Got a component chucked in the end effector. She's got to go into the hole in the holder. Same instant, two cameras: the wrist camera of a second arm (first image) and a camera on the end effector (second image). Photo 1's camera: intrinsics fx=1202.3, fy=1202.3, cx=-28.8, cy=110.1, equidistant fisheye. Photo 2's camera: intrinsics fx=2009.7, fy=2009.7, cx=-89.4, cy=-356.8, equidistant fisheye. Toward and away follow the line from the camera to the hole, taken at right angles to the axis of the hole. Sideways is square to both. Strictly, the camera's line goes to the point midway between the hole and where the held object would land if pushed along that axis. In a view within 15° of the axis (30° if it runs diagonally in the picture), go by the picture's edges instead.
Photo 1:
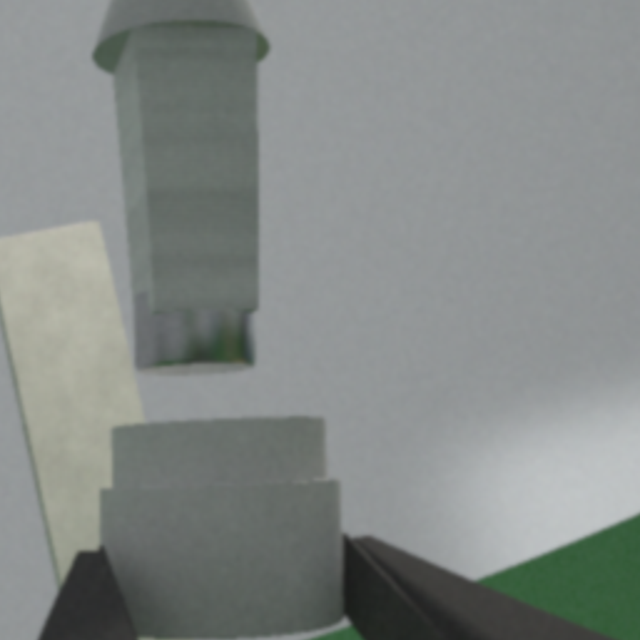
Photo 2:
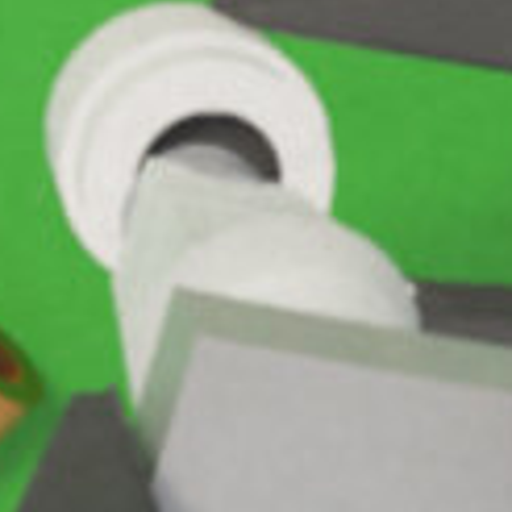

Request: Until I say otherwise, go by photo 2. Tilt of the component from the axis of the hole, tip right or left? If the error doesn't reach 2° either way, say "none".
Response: none
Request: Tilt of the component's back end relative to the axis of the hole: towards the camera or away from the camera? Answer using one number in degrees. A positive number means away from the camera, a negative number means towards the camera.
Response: 0
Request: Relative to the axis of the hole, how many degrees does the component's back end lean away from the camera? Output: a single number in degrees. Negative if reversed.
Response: 0
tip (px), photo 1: (195, 369)
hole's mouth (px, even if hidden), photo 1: (218, 424)
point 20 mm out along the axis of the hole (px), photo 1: (212, 259)
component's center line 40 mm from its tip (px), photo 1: (181, 57)
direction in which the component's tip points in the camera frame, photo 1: [0.00, 0.95, -0.31]
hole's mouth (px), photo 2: (208, 183)
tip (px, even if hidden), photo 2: (194, 217)
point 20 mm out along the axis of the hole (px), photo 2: (245, 239)
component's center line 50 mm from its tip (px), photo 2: (302, 401)
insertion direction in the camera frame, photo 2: [-0.02, 0.00, 1.00]
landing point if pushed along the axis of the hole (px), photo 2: (183, 198)
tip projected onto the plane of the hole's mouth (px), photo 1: (197, 426)
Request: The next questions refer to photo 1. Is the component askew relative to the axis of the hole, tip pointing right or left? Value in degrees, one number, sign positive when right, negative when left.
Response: 0
